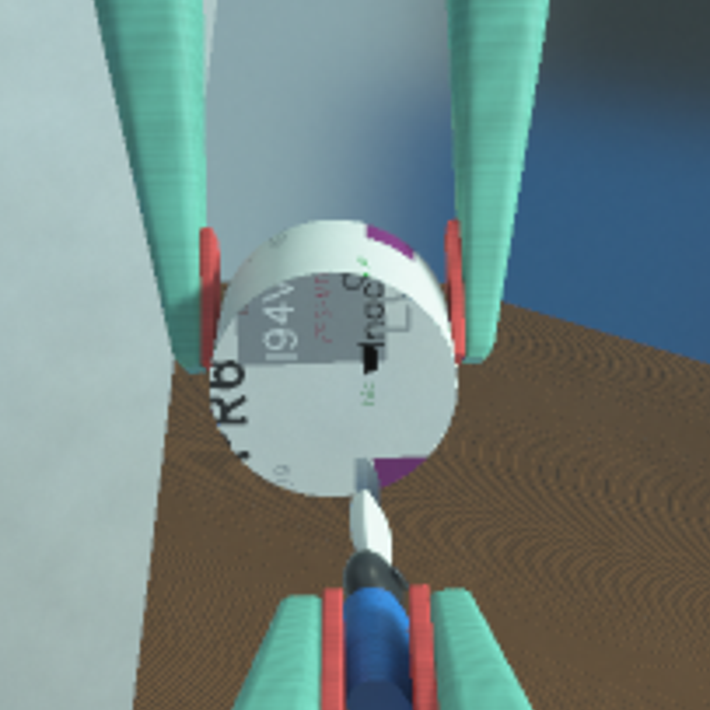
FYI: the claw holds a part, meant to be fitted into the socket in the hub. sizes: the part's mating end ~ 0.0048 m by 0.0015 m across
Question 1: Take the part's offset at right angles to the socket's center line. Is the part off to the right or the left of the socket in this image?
The left
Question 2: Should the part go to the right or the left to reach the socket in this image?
The right
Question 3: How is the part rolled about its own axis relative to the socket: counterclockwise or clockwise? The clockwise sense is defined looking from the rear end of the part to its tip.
Counterclockwise
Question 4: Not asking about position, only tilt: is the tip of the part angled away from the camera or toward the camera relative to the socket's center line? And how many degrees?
4° toward
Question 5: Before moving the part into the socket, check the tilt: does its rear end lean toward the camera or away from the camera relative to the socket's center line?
Away
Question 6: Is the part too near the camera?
Yes
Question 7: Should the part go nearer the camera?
No
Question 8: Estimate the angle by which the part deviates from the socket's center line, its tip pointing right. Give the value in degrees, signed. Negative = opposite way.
-1
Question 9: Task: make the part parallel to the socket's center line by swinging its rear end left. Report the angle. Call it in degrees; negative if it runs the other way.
1
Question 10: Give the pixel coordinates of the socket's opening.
(369, 359)
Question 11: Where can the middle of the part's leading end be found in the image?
(367, 467)
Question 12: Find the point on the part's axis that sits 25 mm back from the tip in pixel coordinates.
(373, 573)
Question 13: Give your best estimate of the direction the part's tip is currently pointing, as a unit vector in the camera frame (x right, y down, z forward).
[-0.08, -0.42, 0.90]
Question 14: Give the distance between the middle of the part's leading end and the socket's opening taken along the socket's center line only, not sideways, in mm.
46
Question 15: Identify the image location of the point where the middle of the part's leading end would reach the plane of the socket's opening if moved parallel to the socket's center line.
(364, 338)
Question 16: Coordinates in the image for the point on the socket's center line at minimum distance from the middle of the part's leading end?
(374, 492)
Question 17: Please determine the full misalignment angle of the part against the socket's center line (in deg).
4
